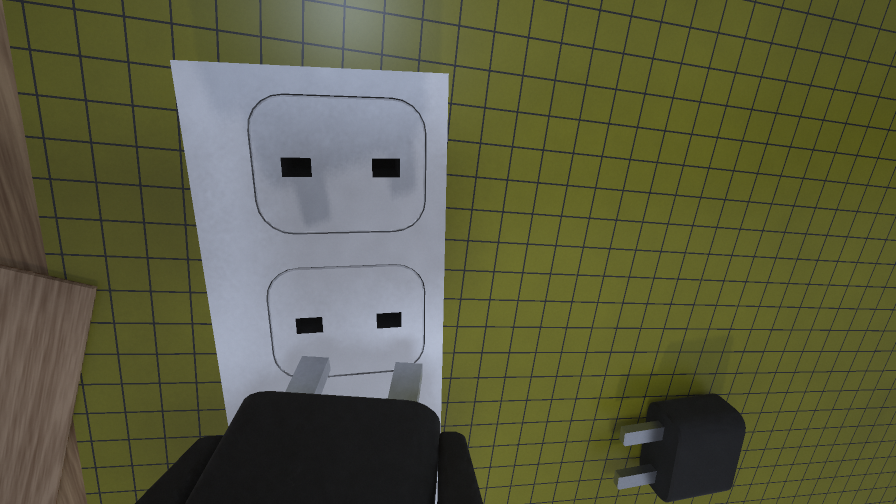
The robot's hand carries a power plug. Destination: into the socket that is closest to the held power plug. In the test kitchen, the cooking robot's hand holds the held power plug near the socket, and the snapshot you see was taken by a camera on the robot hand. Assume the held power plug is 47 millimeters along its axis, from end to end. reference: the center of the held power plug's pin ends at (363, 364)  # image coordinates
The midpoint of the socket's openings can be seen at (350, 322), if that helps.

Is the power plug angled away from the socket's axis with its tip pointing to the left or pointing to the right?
Right

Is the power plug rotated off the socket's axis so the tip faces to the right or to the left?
Right

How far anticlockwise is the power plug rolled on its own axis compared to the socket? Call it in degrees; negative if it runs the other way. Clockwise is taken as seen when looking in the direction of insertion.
0.2

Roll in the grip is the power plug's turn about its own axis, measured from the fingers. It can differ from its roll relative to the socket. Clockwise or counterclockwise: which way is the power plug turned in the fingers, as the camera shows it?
clockwise

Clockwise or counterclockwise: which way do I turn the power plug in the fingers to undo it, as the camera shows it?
counterclockwise

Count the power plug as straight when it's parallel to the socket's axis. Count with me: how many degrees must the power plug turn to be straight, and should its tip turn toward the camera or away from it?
15.1 degrees, away from the camera.

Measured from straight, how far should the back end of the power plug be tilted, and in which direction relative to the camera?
15.1°, toward the camera

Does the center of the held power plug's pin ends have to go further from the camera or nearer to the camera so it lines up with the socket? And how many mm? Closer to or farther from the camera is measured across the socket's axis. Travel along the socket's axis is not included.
Further, 1 mm
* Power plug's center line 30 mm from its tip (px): (325, 488)
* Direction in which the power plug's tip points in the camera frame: [0.04, -0.53, 0.85]

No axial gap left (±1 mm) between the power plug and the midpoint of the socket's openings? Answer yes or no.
No
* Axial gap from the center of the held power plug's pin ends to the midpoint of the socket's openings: 23 mm
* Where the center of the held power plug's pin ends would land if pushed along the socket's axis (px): (363, 321)
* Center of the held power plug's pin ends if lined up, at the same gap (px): (347, 366)
